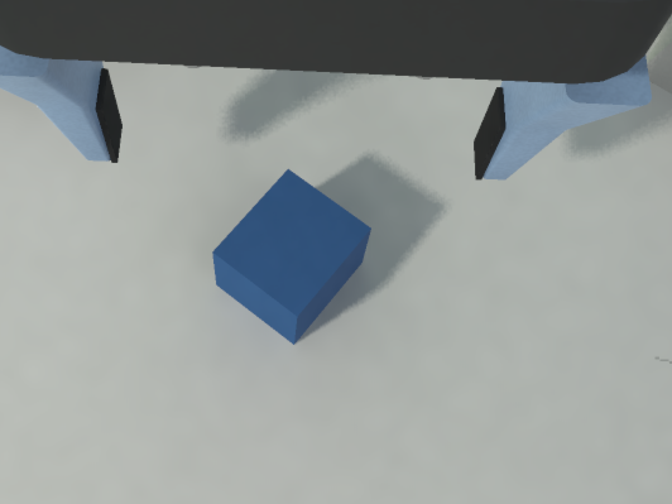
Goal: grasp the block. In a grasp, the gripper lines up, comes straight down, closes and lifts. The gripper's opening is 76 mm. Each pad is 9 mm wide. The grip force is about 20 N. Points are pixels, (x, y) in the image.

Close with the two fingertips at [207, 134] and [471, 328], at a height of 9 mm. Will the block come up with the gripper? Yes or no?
Yes
